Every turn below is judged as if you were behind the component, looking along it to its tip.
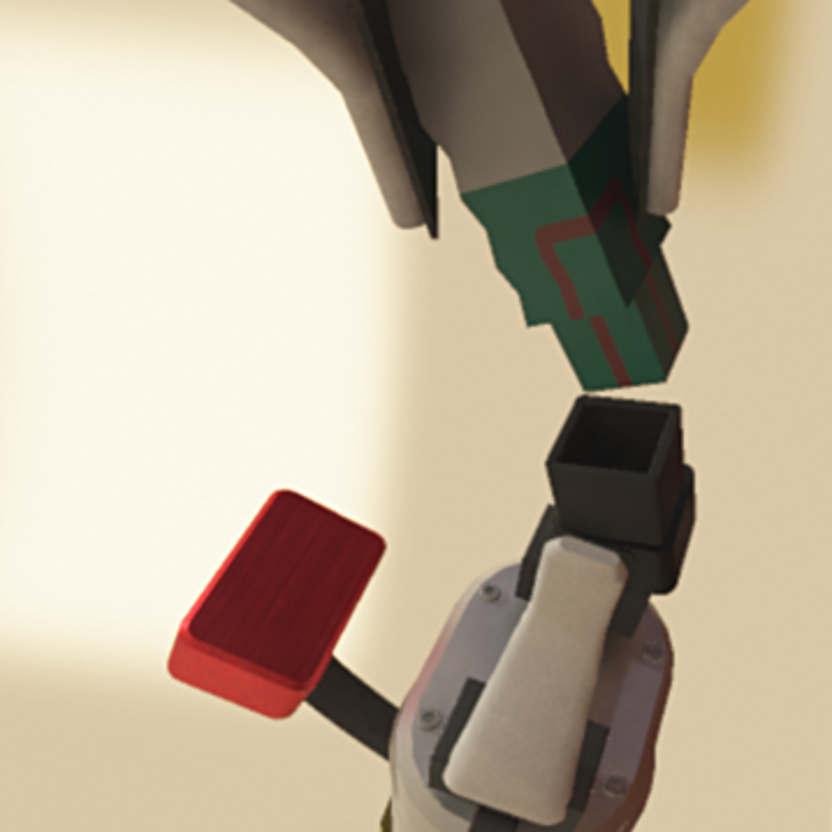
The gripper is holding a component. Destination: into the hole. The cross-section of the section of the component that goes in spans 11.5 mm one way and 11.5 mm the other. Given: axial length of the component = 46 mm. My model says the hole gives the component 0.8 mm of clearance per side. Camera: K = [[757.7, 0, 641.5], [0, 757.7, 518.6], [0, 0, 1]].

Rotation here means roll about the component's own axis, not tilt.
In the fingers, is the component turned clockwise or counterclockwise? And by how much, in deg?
clockwise, 24°
